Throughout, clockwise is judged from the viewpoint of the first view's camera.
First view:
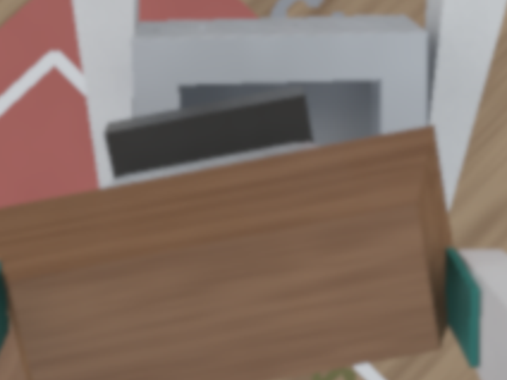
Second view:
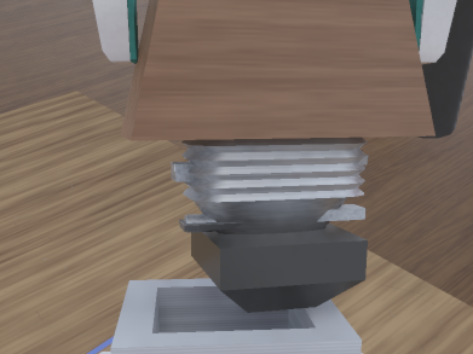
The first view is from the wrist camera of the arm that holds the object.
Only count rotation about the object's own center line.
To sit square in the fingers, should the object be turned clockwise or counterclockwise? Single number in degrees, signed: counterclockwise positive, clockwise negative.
-10
